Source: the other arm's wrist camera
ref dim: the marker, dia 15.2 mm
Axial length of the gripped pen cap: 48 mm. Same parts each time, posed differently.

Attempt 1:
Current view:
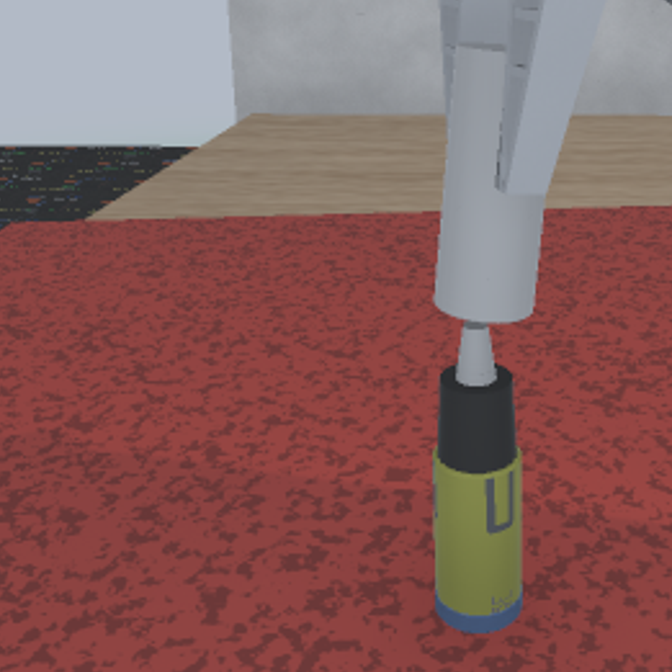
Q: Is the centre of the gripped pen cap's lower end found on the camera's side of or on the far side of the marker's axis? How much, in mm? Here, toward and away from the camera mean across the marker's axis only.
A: far side, 2.0 mm

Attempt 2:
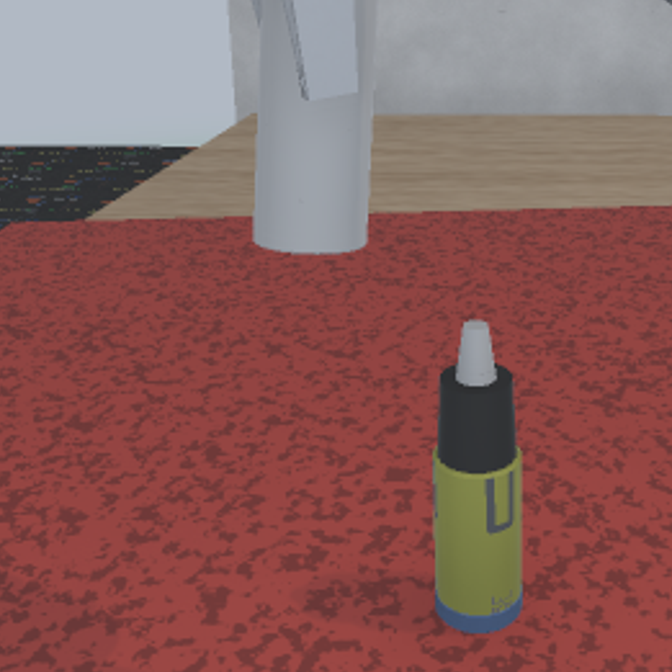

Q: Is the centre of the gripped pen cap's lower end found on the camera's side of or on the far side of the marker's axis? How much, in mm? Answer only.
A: camera's side, 12.9 mm

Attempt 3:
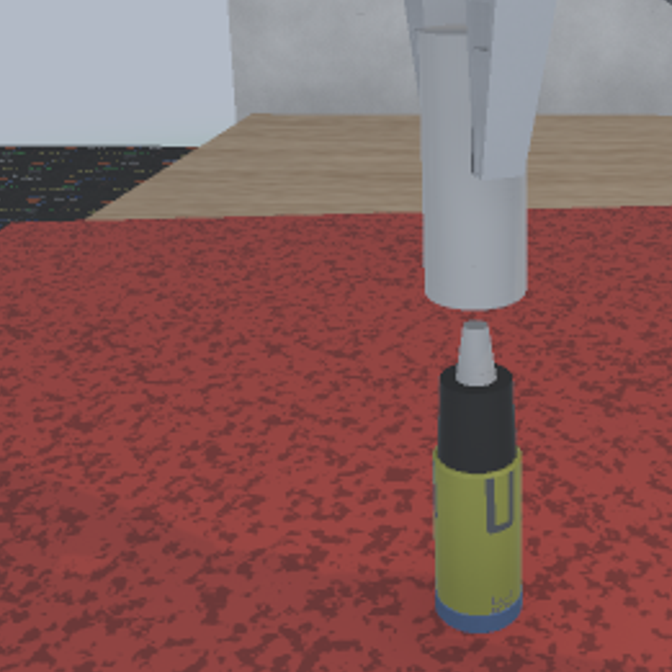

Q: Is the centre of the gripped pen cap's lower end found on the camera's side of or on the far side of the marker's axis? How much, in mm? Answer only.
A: 0.0 mm

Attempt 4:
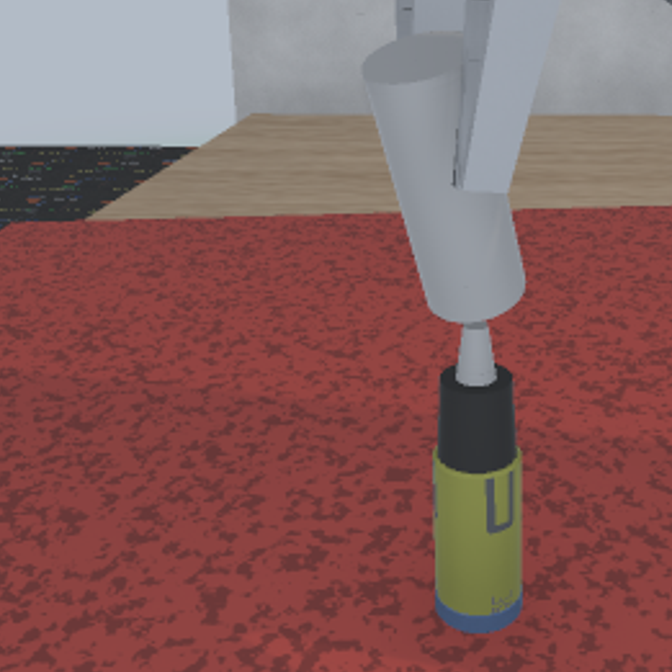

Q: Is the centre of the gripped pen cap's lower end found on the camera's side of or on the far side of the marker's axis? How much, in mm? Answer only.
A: far side, 0.2 mm

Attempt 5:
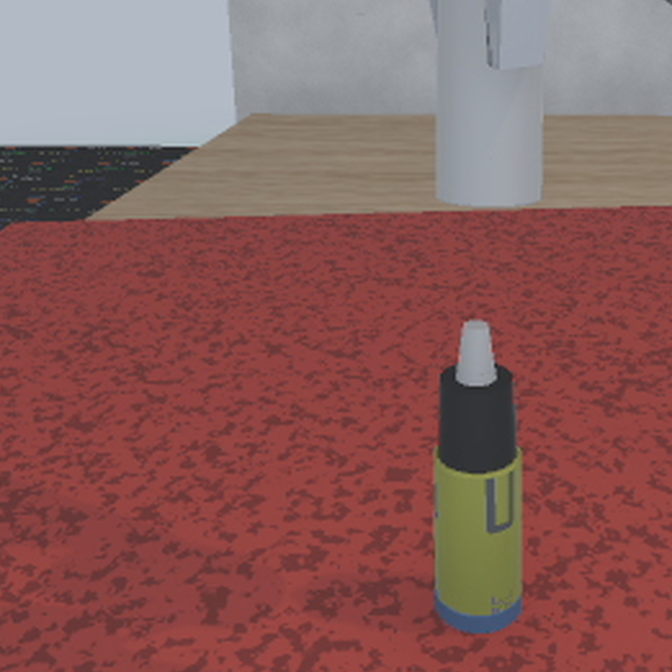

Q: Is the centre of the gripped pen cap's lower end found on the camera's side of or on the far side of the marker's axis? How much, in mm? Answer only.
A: camera's side, 1.6 mm

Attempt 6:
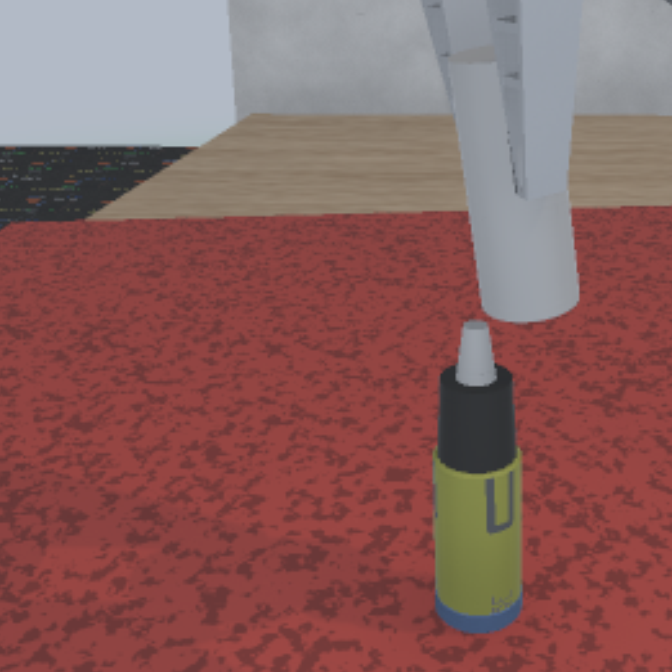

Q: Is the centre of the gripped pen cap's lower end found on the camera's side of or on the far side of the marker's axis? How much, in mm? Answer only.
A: far side, 5.2 mm

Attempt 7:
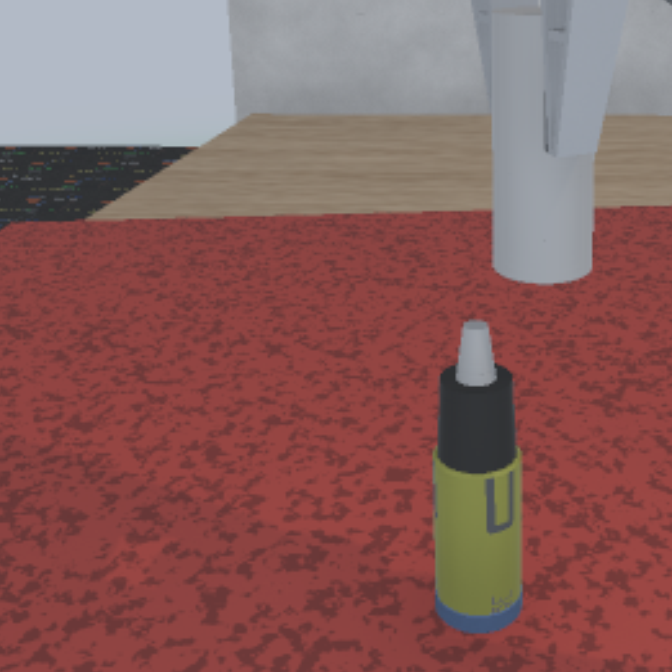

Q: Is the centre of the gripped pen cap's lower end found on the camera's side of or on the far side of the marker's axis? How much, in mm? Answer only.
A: far side, 6.4 mm

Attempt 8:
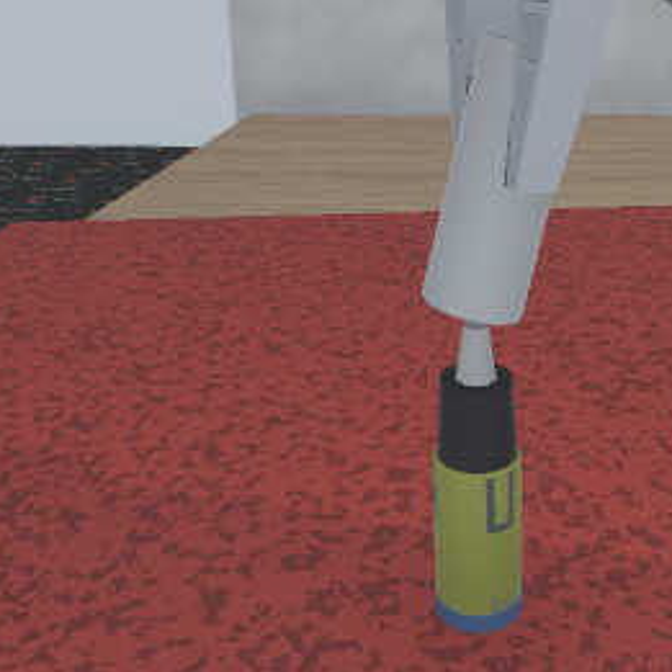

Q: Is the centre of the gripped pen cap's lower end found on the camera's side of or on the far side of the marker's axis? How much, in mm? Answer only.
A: camera's side, 3.6 mm
